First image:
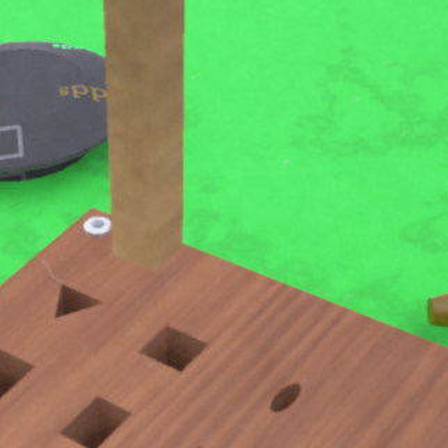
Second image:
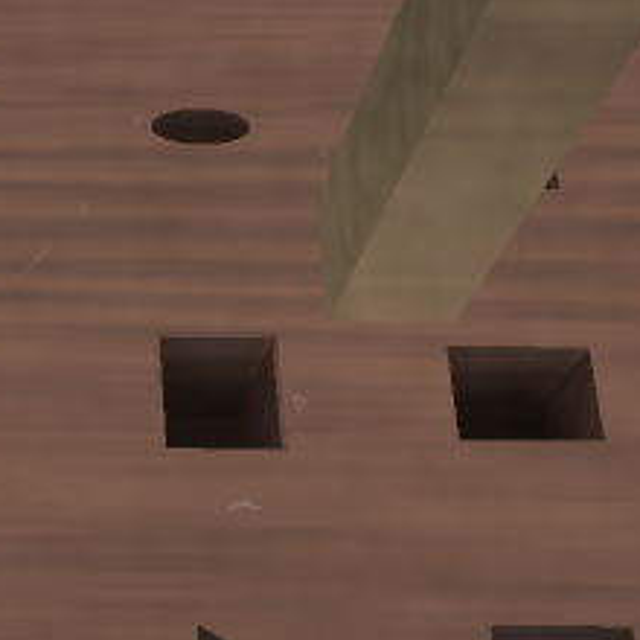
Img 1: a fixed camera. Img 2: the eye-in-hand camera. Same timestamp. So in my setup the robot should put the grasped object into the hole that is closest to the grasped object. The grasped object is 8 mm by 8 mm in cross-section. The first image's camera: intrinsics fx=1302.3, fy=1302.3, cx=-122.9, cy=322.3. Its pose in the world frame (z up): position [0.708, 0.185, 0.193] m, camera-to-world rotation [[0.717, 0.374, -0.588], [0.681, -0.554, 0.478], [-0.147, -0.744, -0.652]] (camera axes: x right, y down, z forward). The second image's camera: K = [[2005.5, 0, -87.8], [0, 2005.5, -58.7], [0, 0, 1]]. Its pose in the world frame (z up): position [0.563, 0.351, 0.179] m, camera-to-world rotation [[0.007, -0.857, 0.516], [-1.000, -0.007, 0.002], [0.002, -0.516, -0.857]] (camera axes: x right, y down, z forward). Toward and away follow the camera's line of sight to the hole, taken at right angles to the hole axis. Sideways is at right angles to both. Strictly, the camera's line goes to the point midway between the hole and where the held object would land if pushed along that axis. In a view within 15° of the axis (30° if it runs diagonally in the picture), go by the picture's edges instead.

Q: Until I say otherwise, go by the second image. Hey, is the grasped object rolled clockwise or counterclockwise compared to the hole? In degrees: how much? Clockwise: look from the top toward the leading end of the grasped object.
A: 0.0°

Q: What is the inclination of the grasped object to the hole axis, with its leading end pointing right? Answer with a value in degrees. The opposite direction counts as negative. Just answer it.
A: 0.0

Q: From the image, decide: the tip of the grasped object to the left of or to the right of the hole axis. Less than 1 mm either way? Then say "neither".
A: Right

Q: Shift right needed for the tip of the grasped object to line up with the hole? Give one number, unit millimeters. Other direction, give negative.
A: -6.2

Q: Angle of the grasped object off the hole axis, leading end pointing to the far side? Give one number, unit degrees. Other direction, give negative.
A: 0.0
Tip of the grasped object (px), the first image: [147, 250]
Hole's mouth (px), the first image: [173, 346]
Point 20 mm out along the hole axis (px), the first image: [173, 258]
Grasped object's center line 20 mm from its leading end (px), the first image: [146, 147]
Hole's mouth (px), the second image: [220, 390]
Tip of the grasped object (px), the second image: [383, 262]
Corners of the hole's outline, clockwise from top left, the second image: [159, 335], [272, 336], [282, 447], [166, 447]
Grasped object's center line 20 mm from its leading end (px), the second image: [457, 124]
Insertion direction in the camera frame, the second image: [0.00, 0.52, 0.86]
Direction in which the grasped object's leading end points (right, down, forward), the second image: [0.00, 0.52, 0.86]
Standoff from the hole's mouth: 26.3 mm
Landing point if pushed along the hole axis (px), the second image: [312, 395]
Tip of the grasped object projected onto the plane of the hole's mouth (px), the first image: [149, 368]
